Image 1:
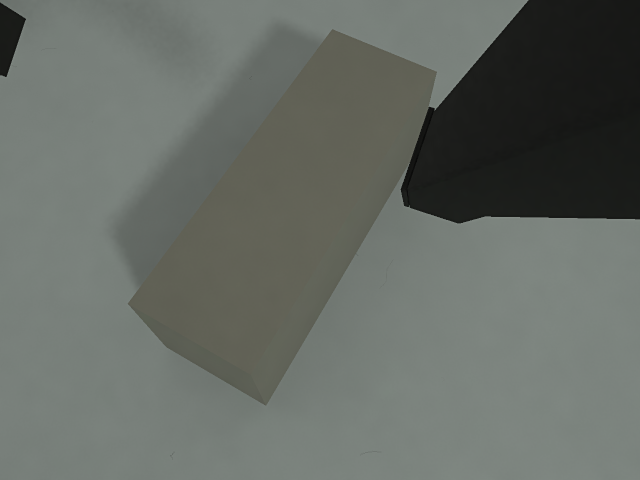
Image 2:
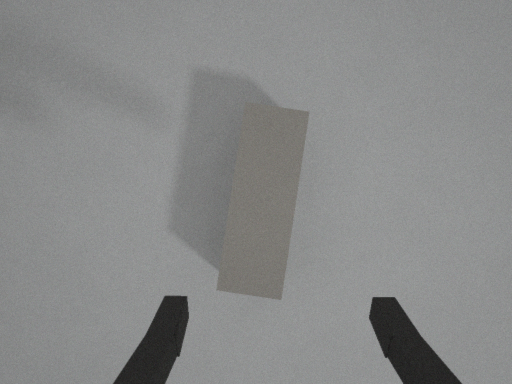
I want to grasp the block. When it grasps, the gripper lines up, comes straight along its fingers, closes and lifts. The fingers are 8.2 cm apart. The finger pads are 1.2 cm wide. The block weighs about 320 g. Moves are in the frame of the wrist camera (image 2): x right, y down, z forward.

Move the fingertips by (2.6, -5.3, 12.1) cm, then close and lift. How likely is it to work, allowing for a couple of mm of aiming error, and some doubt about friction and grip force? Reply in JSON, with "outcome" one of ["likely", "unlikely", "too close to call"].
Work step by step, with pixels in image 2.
Open fingertips: (250, 190) and (351, 191)
Their height above the table: 3.0 cm
Way in: a finger hits the block at (247, 212).
Answer: {"outcome": "unlikely"}
